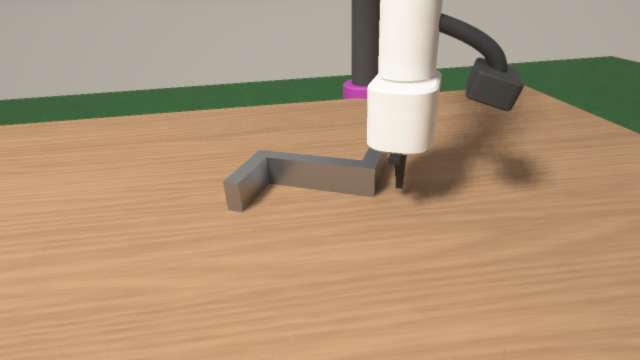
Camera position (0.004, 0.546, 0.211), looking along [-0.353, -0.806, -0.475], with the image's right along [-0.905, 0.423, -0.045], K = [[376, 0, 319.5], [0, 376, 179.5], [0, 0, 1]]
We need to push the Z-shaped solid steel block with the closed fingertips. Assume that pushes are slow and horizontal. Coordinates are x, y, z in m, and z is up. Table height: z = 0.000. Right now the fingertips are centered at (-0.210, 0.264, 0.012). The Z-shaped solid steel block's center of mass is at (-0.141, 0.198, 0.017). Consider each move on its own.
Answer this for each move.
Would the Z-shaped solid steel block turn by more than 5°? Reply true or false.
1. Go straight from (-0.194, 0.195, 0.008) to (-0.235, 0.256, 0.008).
true
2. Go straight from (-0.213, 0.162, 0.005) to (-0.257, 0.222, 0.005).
true
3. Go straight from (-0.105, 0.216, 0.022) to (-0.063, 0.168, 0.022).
true
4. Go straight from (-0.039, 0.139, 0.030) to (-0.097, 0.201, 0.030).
true
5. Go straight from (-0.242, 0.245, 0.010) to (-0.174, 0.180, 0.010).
true
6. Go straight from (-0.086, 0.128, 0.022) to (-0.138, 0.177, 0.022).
false
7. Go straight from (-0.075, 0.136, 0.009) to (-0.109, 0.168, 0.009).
false
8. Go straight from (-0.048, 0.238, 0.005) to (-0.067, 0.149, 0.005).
true
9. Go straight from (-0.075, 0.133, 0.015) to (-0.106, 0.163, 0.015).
false
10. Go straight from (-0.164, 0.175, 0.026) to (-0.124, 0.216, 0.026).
false
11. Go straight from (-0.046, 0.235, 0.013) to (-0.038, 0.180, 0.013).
true
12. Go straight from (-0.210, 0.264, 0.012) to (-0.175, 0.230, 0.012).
false
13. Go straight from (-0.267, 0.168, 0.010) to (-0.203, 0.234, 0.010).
true
